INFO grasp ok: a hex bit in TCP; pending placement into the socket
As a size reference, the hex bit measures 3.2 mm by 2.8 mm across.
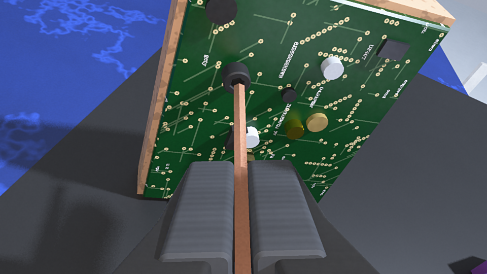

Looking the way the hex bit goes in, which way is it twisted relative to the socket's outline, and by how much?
Counterclockwise, 19°

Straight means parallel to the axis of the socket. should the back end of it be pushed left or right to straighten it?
right
